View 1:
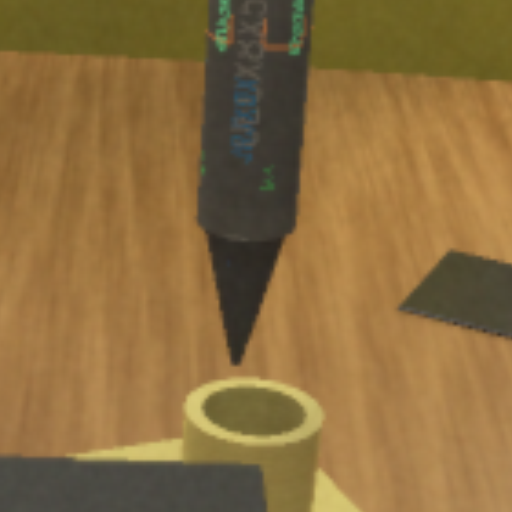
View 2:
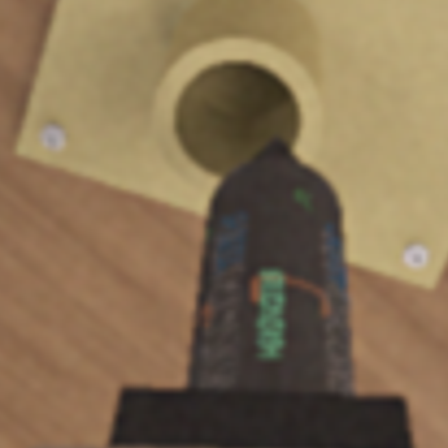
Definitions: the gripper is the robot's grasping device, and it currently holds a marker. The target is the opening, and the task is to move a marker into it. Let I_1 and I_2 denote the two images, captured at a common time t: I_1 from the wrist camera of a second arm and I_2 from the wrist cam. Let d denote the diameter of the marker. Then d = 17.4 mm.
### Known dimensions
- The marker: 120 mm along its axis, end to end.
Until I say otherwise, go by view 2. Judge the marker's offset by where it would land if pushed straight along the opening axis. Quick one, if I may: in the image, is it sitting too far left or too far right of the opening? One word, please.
right

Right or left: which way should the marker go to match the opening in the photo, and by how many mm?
Left, 6.0 mm

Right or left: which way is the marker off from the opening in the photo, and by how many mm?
Right, 6.0 mm
